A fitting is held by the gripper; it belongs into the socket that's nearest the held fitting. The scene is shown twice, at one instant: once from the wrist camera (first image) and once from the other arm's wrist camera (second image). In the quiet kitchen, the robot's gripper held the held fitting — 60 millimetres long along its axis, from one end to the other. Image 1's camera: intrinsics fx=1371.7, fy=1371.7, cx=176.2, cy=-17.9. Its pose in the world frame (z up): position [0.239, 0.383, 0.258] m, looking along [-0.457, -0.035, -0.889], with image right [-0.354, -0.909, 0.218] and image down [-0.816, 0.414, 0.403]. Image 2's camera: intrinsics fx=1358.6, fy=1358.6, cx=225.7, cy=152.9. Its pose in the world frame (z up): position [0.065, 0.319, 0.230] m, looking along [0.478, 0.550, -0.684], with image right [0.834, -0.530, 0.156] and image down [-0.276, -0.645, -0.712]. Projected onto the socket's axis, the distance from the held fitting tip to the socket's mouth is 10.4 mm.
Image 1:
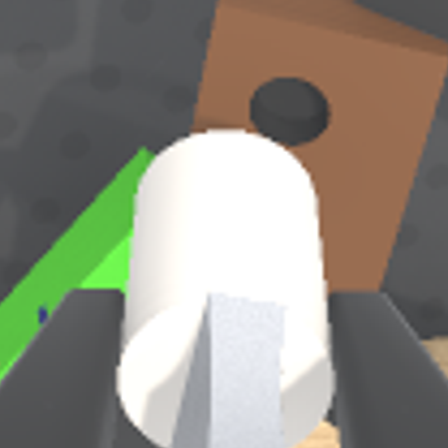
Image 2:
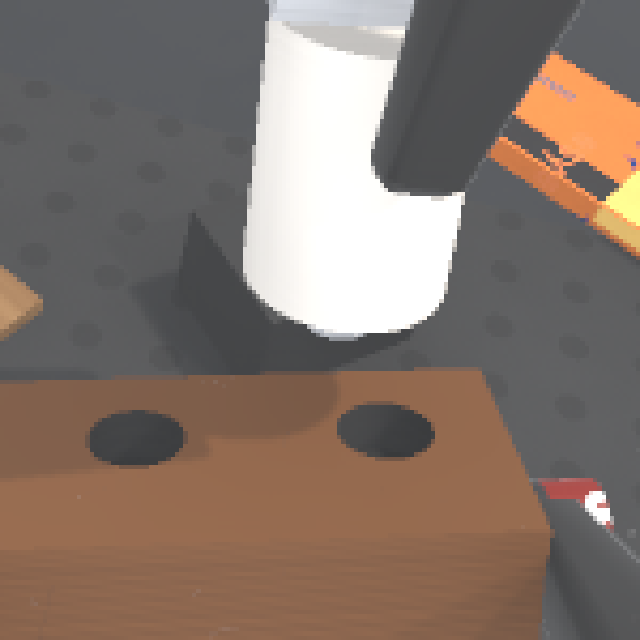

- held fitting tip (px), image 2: [336, 318]
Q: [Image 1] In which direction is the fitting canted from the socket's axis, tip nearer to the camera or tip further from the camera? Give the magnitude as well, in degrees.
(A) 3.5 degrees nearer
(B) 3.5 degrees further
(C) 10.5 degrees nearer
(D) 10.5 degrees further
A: B
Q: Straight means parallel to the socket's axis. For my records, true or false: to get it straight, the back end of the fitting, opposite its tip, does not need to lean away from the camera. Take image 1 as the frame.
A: False
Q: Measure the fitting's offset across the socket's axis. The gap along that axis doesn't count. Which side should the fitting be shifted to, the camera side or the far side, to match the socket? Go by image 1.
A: The camera side, 5 mm.
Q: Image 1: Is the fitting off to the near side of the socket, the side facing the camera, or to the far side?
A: far
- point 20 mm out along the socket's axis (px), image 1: [272, 206]
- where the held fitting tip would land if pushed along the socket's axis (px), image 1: [236, 131]
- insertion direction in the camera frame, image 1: [0.17, -0.47, 0.87]
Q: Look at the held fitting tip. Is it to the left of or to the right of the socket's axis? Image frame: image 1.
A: left
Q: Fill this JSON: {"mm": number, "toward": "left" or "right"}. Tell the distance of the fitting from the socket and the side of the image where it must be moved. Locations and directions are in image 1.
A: {"mm": 6, "toward": "right"}
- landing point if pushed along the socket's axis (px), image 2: [333, 400]
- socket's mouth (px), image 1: [289, 111]
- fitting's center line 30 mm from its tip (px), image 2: [373, 69]
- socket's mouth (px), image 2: [385, 430]
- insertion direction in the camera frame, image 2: [-0.01, 0.92, 0.38]
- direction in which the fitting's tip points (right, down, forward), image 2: [-0.08, 0.86, 0.50]
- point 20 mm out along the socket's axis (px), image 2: [395, 263]
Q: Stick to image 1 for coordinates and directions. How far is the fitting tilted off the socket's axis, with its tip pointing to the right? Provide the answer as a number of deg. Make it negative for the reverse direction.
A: -7.6
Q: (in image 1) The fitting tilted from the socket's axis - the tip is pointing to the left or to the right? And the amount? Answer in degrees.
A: left, 7.6 degrees
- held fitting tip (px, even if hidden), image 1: [225, 178]
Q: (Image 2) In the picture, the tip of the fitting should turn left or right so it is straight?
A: right
